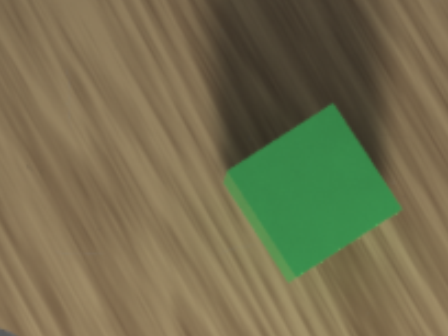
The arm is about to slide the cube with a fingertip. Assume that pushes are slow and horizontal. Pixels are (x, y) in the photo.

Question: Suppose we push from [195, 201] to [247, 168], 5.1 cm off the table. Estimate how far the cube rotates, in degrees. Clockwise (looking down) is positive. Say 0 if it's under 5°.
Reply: 18
